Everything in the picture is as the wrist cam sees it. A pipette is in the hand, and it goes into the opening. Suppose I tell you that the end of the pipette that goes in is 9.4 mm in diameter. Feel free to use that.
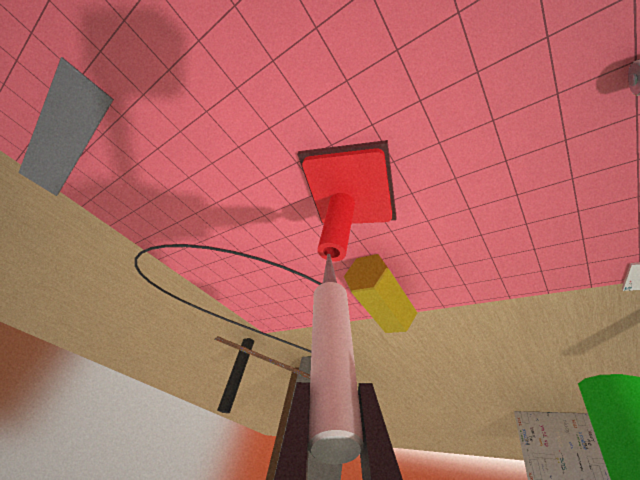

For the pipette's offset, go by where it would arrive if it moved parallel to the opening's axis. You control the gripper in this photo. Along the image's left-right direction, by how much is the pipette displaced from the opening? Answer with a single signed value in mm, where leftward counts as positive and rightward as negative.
+1 mm
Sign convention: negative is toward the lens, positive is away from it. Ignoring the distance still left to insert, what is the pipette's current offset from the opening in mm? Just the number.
2
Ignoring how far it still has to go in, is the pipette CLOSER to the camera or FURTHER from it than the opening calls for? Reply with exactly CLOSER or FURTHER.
FURTHER
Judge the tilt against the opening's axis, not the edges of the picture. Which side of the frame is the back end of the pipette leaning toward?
Right
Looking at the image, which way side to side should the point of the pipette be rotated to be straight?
Right
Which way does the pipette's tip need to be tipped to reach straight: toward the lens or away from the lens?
Toward the lens, by 22°.
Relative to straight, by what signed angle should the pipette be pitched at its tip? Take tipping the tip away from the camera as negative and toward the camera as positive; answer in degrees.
+22°
